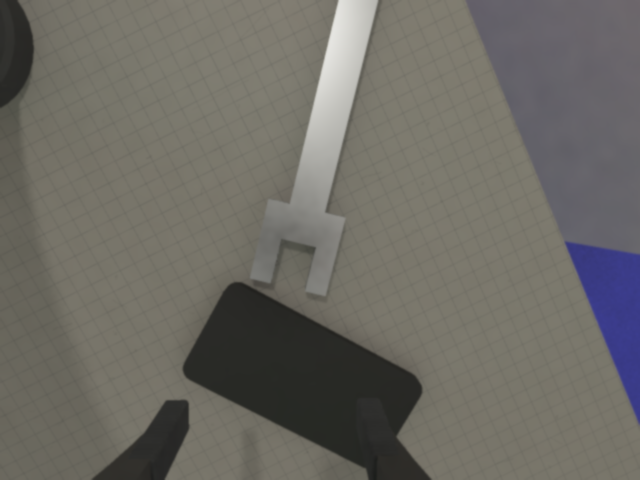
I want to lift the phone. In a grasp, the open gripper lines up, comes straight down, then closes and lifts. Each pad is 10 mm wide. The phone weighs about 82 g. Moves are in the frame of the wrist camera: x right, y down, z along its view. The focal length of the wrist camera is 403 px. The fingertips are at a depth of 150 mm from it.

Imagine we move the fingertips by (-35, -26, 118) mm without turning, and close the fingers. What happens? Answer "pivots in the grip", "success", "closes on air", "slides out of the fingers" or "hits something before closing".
slides out of the fingers
